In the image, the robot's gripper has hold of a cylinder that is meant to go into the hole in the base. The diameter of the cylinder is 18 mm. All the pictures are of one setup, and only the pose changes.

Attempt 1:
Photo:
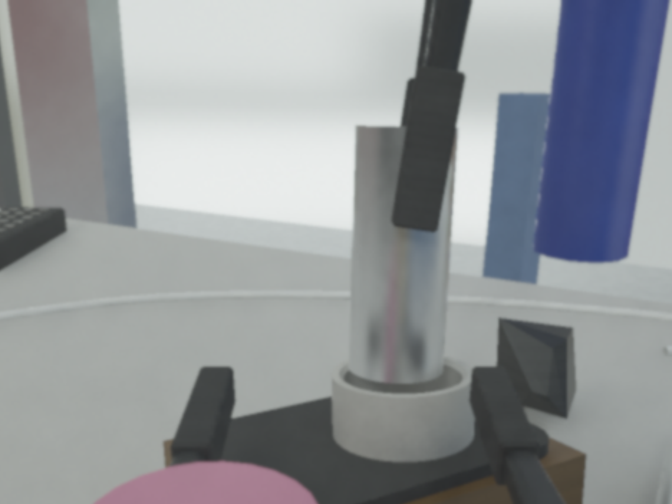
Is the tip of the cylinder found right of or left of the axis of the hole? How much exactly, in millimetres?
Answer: left, 1.4 mm
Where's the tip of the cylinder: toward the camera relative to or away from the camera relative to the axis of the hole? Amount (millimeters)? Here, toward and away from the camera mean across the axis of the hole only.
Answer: toward, 1.2 mm
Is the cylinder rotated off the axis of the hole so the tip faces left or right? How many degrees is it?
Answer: left, 3°
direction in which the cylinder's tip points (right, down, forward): [-0.03, 0.96, 0.28]

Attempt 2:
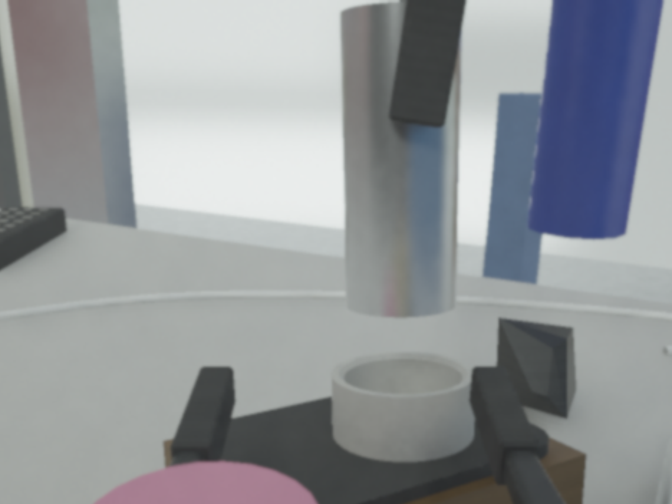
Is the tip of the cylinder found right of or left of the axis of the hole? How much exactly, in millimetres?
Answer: left, 0.4 mm
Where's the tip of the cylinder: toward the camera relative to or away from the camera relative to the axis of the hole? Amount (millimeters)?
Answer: toward, 16.8 mm
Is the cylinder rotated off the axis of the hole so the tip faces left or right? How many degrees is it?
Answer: 0°
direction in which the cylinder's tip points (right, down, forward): [0.02, 0.96, 0.28]

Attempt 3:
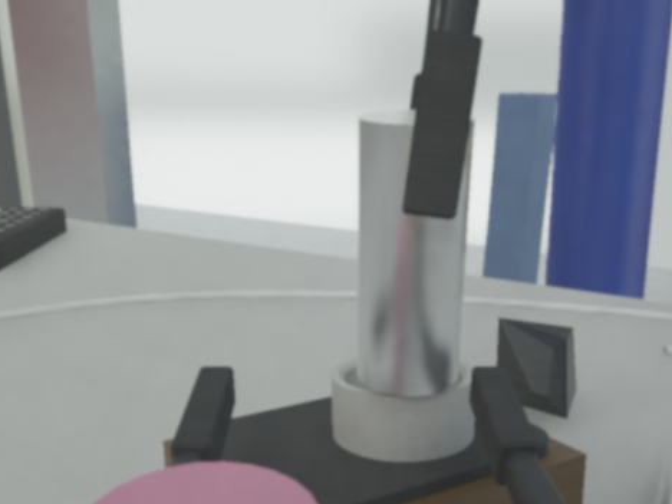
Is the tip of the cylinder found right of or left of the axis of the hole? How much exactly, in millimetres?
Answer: right, 0.8 mm
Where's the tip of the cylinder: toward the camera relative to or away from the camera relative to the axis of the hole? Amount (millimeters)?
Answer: toward, 9.2 mm
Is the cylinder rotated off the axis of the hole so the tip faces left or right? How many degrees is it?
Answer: left, 2°
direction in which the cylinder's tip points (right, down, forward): [0.00, 0.91, 0.41]

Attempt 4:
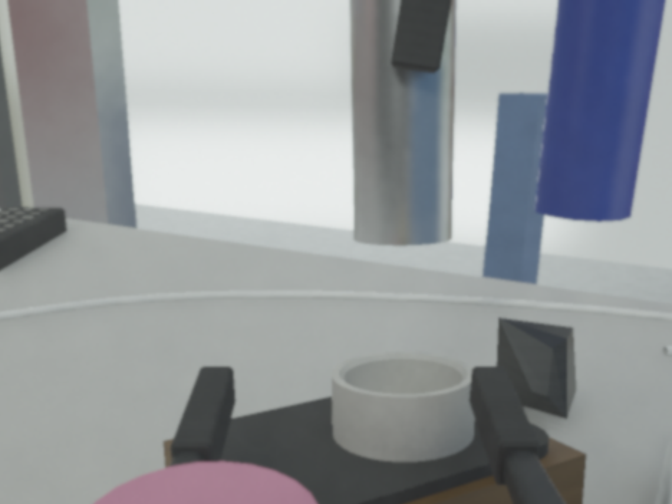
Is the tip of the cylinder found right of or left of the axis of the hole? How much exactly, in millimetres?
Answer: 0.0 mm
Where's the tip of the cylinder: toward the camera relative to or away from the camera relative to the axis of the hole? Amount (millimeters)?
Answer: 0.0 mm
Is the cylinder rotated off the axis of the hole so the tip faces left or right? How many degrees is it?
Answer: 0°
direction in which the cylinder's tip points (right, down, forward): [0.02, 0.96, 0.28]

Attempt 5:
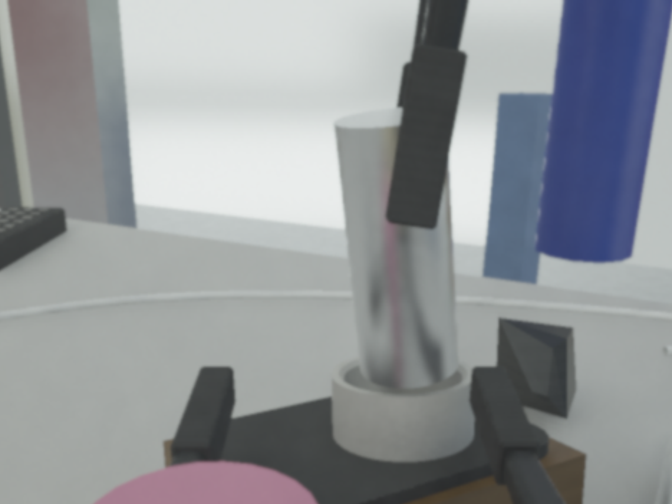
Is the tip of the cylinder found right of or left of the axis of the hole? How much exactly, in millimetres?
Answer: right, 1.1 mm
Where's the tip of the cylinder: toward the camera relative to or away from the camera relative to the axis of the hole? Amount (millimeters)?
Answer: toward, 5.8 mm
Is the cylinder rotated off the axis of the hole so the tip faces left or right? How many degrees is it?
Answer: right, 4°
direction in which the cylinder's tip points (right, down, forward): [0.10, 0.90, 0.43]
